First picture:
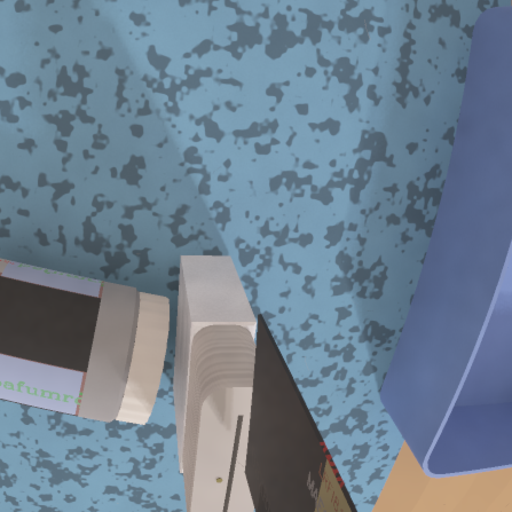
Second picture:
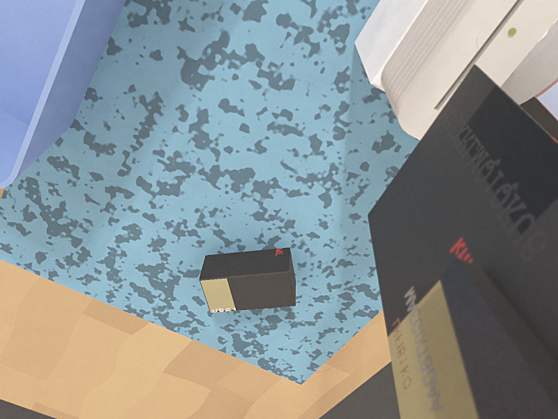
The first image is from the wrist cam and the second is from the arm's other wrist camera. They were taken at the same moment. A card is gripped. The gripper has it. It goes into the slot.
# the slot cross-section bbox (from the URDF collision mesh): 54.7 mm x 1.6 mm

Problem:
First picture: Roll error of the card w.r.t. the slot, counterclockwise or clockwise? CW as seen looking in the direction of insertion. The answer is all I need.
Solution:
counterclockwise
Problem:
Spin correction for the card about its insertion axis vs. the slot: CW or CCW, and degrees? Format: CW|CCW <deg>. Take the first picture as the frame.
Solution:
CW 3.2
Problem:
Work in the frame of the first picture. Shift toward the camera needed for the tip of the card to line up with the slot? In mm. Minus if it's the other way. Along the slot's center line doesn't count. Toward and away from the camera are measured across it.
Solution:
-36
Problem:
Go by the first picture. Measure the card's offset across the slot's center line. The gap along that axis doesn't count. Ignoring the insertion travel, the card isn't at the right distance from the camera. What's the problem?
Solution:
It's too close to the camera.
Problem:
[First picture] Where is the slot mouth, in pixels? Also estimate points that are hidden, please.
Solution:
x=230, y=479
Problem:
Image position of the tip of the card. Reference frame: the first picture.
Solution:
x=252, y=401
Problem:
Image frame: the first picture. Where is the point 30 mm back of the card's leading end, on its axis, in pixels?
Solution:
x=280, y=480
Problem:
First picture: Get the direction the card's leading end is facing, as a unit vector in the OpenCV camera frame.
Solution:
[-0.06, -0.26, 0.96]
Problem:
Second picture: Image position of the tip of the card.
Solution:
x=416, y=147
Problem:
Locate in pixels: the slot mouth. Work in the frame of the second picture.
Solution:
x=501, y=24
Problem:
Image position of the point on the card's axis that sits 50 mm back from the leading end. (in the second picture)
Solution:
x=461, y=254
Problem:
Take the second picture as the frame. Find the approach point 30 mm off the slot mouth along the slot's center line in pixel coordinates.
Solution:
x=554, y=55
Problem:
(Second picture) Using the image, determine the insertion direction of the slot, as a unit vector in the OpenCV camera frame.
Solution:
[0.04, -0.56, 0.83]
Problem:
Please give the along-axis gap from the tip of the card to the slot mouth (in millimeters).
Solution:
7 mm
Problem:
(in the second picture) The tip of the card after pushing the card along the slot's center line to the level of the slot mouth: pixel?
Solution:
x=411, y=137
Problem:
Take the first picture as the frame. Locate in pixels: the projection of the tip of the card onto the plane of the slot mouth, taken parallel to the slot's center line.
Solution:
x=248, y=385
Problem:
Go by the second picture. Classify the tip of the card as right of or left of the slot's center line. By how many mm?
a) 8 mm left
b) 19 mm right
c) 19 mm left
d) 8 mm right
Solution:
c
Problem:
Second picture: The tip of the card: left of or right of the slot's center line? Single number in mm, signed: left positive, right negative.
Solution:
19
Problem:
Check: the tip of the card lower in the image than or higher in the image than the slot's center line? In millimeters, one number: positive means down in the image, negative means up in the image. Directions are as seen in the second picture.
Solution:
33
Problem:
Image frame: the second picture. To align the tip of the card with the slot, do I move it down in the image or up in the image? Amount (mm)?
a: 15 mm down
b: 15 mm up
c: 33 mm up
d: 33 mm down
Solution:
c
